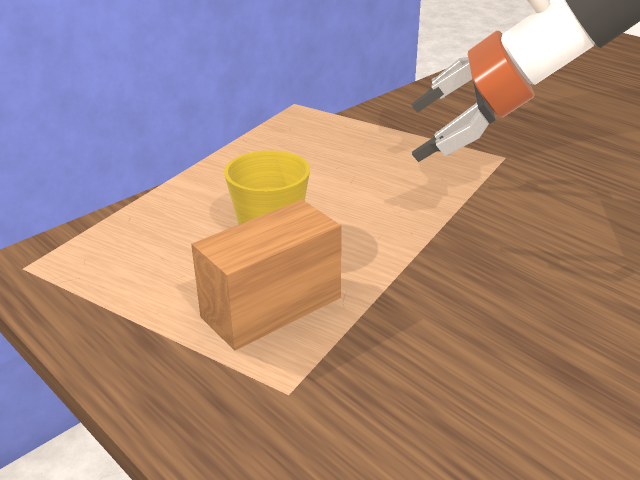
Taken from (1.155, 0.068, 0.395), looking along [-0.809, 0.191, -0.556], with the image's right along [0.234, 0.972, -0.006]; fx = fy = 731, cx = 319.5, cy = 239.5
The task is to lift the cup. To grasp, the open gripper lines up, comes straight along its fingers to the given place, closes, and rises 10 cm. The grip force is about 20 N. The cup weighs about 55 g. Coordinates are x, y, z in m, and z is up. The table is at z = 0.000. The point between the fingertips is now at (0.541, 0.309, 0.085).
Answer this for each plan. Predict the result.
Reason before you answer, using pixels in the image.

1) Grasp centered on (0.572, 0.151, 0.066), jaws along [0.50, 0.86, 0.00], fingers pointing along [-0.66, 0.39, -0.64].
Open fingertips: (209, 174) and (316, 190)
Their height above the table: 0.066 m
Way in: clear.
The fingers overlap it by 0.016 m from their tips.
Width at the pads: 0.074 m
Once gripped, the pads press on it about 20° from head-on.
Weight: about 55 g
Center of mass: (269, 206)
The pads can hold that.
Answer: It's held firmly, and lifts cleanly.
